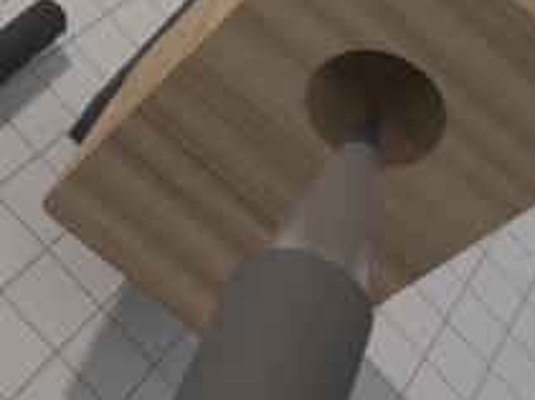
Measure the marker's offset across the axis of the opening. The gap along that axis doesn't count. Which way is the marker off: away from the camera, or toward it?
toward
